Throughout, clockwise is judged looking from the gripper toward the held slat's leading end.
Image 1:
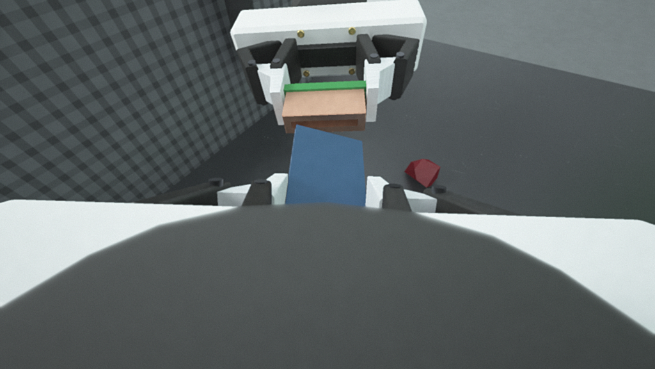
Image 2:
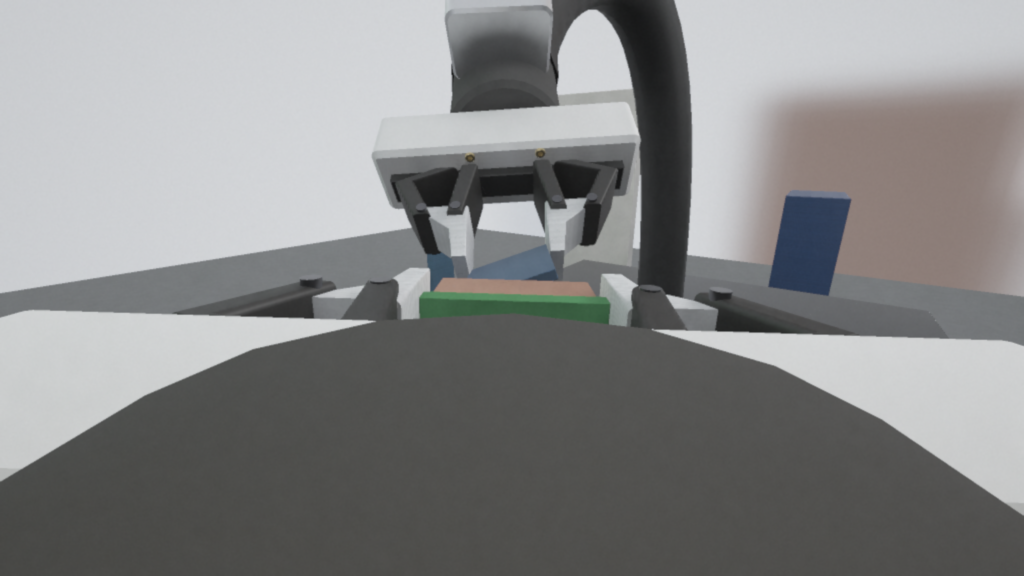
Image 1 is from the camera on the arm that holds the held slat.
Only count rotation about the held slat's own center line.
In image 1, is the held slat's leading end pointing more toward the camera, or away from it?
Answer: Away

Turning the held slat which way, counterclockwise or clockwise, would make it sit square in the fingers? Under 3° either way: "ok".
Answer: Counterclockwise
